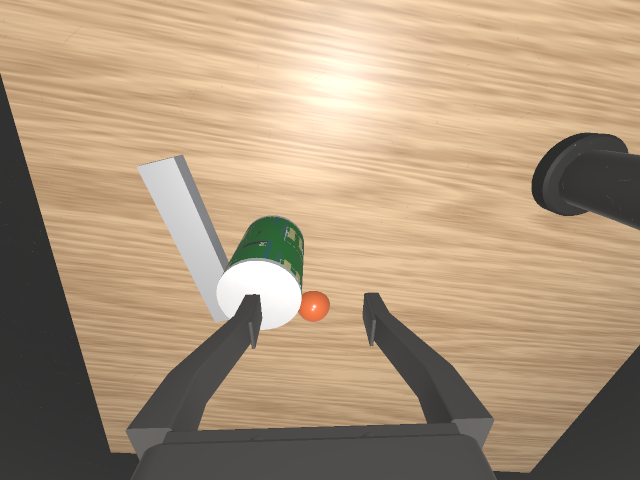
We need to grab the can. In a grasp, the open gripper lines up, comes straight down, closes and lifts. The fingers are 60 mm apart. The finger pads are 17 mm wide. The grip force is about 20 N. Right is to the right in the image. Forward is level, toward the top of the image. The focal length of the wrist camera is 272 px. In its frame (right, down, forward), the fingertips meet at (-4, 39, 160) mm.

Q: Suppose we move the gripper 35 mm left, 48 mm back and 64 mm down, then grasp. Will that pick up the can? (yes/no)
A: no
